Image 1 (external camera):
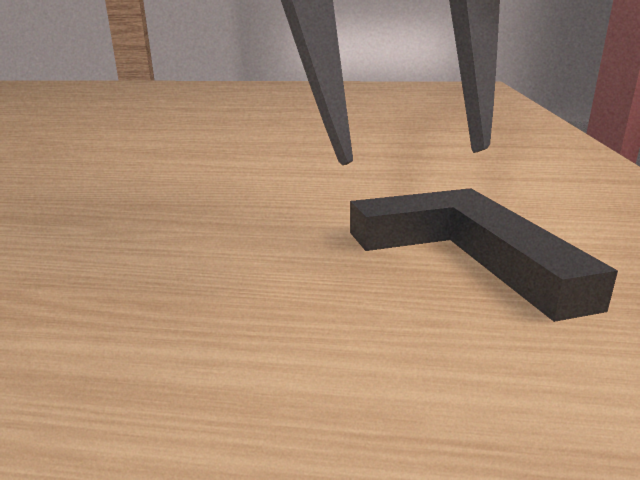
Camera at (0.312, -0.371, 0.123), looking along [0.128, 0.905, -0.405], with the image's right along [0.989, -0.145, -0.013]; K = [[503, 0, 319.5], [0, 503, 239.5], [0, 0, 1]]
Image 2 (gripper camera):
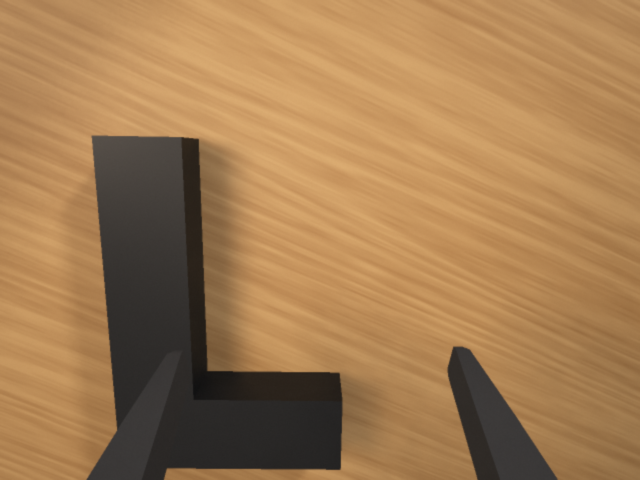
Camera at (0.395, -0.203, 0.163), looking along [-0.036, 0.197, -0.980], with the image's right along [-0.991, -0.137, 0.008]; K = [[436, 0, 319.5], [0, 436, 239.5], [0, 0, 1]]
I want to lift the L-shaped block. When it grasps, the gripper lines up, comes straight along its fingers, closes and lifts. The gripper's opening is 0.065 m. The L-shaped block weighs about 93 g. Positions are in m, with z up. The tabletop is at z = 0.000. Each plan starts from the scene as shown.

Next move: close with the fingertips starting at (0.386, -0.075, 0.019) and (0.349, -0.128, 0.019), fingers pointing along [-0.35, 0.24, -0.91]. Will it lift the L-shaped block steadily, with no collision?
No.

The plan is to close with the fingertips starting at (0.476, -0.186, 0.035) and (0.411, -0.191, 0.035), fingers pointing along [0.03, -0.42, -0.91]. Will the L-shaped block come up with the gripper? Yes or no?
No

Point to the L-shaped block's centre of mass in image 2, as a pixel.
(195, 341)

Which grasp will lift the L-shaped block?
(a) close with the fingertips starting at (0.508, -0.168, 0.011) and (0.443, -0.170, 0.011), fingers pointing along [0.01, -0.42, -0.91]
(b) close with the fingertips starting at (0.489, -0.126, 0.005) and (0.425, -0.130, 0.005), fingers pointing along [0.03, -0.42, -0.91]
(b)

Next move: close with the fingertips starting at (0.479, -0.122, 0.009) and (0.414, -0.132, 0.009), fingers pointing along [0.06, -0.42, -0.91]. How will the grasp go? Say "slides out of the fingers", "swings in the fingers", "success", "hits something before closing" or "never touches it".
success

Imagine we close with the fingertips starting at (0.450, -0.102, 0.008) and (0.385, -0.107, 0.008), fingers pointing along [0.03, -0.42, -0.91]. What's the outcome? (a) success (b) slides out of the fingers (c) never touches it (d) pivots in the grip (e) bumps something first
e
